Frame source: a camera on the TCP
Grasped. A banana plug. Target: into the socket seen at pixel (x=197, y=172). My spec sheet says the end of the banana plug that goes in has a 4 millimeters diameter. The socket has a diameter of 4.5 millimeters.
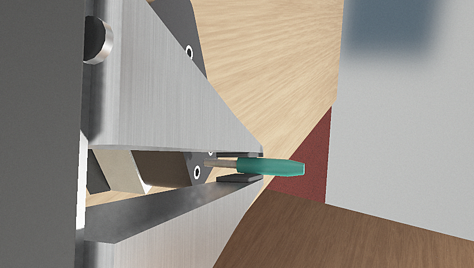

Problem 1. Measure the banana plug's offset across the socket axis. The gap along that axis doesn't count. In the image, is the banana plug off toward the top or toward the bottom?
Top

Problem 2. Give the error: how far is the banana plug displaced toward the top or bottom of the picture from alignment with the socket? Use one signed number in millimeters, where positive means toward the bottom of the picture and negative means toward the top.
-5 mm

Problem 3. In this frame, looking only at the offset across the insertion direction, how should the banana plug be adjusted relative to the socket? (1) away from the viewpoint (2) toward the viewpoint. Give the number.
1
